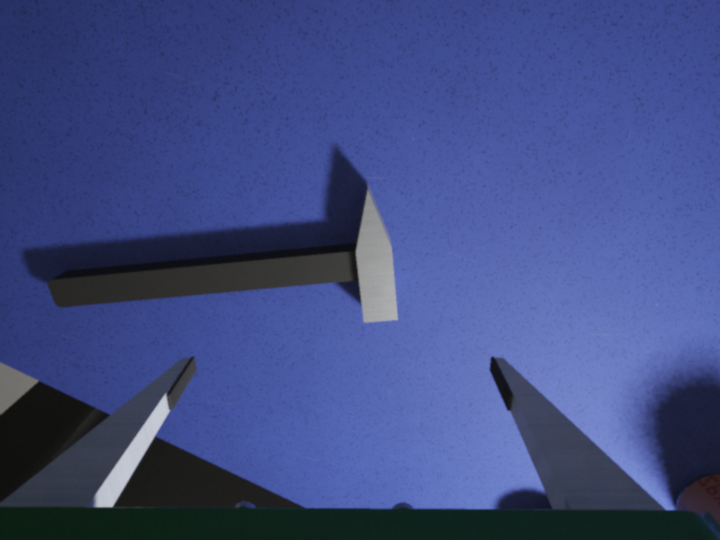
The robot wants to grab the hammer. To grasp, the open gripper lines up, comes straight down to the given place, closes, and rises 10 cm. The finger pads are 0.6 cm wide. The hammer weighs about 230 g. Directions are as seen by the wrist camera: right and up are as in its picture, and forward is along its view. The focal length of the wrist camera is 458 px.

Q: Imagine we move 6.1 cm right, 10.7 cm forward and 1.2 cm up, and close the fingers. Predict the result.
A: A finger catches its edge, and pushes it aside.

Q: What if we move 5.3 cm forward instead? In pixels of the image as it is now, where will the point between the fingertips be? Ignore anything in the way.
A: (346, 341)

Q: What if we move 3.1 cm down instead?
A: (342, 446)

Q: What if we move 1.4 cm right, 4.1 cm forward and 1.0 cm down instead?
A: (374, 365)

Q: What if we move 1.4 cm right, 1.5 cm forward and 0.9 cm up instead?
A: (379, 333)

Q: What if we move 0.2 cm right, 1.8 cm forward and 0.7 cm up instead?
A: (347, 336)

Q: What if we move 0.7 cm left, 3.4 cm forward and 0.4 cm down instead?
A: (329, 357)

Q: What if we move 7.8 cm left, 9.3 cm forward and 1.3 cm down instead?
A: (214, 353)
